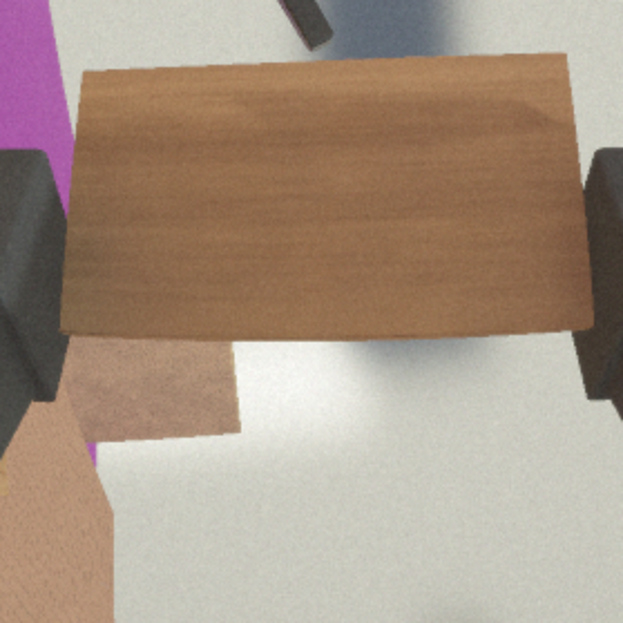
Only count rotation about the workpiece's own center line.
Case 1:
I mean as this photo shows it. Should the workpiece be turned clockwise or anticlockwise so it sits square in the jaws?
Clockwise

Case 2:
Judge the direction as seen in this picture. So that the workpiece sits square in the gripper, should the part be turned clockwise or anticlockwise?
Clockwise

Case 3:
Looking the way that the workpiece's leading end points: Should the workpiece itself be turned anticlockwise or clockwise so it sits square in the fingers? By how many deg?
Clockwise, 5 degrees

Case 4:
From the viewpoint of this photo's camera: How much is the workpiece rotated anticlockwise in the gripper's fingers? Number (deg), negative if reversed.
5
